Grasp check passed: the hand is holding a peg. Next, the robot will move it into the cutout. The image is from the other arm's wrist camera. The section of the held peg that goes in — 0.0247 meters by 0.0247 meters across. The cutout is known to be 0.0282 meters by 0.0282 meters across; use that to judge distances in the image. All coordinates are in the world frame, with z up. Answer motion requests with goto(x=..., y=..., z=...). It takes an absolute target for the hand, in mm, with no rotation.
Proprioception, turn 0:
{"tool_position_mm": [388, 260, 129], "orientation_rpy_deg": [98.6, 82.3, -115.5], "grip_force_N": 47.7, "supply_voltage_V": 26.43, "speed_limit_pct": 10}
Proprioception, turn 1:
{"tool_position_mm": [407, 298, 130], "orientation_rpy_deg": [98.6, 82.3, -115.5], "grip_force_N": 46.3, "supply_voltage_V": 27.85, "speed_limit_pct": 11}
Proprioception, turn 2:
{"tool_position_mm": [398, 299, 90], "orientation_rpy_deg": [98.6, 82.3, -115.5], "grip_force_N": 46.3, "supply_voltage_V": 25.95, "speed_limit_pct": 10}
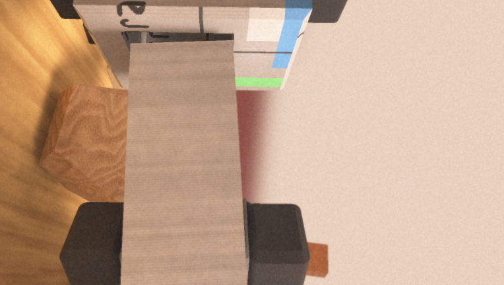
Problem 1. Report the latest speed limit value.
10%
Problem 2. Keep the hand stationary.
goto(x=398, y=299, z=90)
